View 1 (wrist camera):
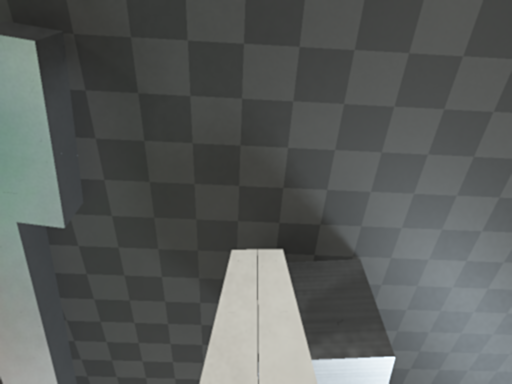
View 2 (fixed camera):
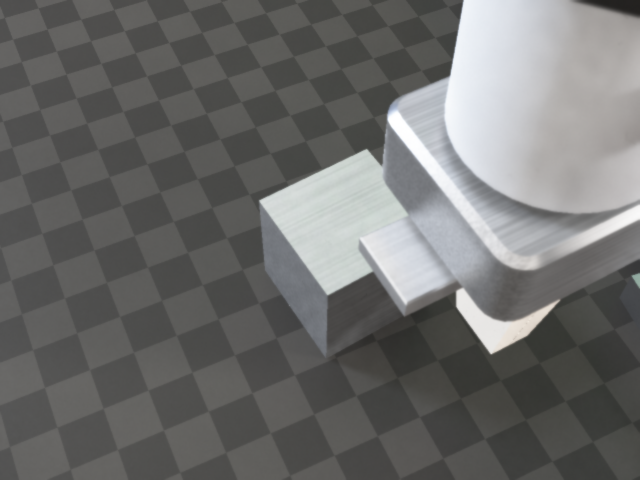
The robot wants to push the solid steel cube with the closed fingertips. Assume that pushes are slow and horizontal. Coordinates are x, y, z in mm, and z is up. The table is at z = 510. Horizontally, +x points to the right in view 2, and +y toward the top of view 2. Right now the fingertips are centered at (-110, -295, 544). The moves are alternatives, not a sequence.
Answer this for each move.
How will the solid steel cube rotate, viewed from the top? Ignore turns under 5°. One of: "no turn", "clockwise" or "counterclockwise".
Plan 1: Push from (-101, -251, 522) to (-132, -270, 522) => clockwise
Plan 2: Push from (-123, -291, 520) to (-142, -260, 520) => counterclockwise
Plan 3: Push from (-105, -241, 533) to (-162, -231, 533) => counterclockwise
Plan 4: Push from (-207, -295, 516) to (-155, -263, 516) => no turn
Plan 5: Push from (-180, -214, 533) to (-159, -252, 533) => no turn
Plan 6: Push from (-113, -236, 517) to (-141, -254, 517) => no turn
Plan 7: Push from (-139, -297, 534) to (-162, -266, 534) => clockwise
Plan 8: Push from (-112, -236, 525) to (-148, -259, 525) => no turn
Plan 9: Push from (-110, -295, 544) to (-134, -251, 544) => counterclockwise
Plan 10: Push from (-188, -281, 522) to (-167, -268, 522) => no turn
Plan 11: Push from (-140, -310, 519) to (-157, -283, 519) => clockwise
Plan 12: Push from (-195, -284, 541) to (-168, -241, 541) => clockwise
